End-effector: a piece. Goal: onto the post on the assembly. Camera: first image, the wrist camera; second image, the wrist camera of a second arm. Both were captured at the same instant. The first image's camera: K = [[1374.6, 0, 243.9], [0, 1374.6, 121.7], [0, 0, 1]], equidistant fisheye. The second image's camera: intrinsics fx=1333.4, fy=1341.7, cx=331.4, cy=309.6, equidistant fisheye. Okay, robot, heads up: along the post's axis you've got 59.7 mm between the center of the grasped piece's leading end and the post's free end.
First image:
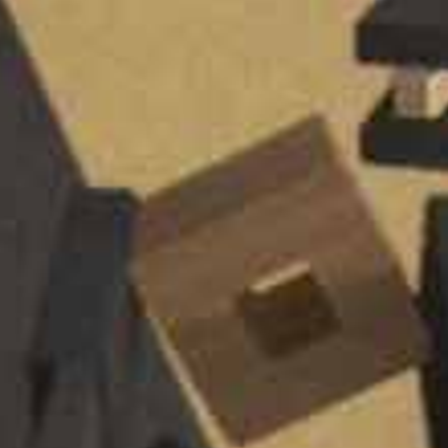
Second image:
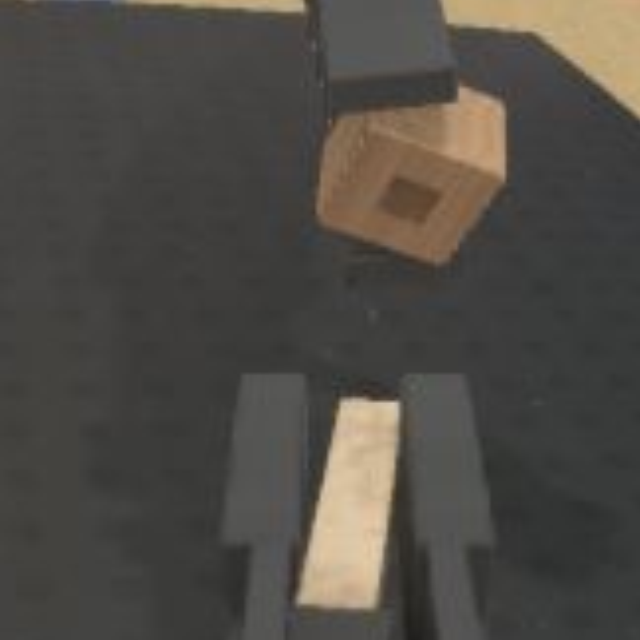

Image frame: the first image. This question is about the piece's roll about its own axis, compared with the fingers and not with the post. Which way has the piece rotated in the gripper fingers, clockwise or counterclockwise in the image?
Counterclockwise
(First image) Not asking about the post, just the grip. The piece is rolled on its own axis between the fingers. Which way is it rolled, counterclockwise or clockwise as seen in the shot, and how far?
Counterclockwise, 27°
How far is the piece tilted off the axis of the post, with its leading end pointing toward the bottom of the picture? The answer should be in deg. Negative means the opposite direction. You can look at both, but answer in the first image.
-1
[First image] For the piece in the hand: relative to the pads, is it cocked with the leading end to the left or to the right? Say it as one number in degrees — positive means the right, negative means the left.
-4
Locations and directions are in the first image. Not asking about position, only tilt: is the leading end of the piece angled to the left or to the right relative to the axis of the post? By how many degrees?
left, 24°
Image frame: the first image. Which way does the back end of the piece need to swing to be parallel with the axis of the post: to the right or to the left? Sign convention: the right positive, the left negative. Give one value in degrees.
-24
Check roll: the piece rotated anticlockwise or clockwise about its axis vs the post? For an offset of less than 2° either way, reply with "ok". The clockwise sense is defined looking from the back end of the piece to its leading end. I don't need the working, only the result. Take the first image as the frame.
anticlockwise
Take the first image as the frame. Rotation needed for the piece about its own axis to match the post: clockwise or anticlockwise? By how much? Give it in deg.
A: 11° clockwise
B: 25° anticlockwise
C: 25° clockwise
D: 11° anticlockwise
C
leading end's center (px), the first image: (273, 246)
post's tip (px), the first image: (410, 96)
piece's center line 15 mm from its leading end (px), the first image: (285, 309)
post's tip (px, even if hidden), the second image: (372, 423)
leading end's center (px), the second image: (408, 200)
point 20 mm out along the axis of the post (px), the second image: (387, 336)
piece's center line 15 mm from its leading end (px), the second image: (412, 130)
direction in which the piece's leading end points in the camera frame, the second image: [-0.08, 0.77, -0.64]
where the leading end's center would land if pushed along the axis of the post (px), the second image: (372, 411)
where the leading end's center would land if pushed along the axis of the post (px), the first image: (421, 97)
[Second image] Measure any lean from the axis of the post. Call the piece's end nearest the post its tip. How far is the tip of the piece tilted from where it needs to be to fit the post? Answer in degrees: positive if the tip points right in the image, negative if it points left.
+4°
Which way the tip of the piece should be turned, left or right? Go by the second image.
It should be turned to the left.
